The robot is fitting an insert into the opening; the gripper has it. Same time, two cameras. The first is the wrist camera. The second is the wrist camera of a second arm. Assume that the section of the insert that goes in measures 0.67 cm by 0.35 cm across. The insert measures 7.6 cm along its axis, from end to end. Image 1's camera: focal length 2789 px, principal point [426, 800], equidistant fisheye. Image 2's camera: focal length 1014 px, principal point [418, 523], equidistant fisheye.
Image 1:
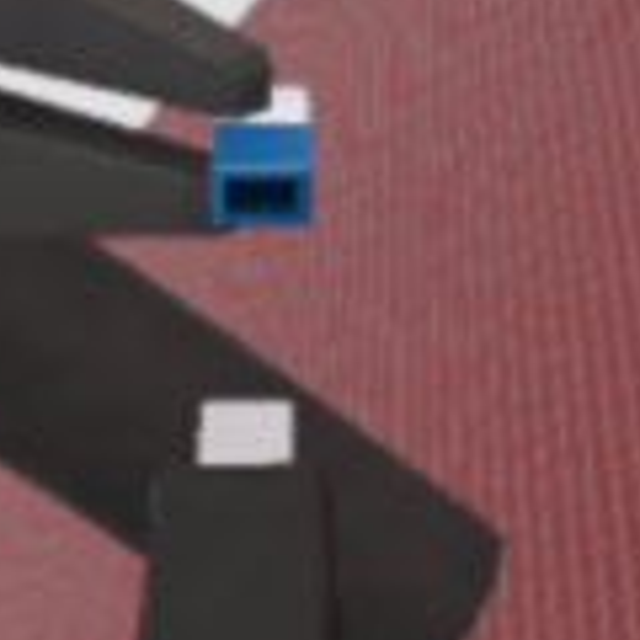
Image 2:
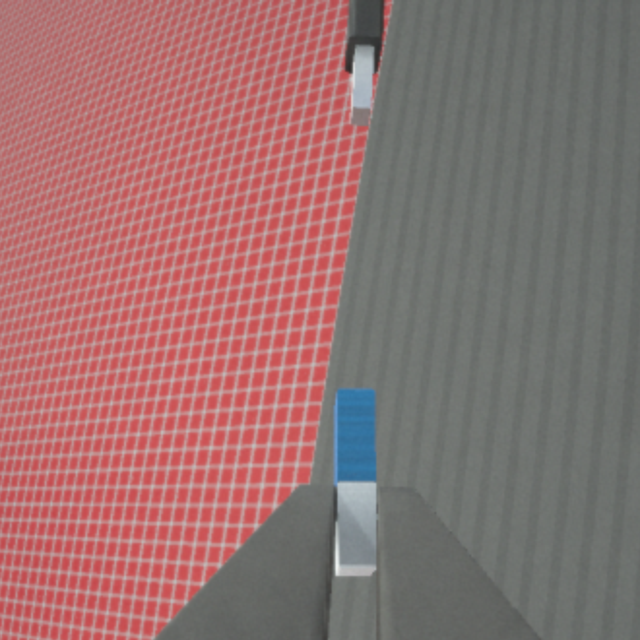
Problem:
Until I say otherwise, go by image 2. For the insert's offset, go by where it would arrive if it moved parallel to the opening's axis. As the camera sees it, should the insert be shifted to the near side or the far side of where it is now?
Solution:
the far side
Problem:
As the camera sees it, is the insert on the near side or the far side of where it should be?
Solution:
the near side
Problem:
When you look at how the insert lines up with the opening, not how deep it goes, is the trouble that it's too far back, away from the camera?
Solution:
No
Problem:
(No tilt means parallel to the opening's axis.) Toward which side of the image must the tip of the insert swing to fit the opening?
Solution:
Right
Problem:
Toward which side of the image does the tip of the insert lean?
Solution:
Left
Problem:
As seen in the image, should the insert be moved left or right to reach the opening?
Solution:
Left
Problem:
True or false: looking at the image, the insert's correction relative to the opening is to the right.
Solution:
False
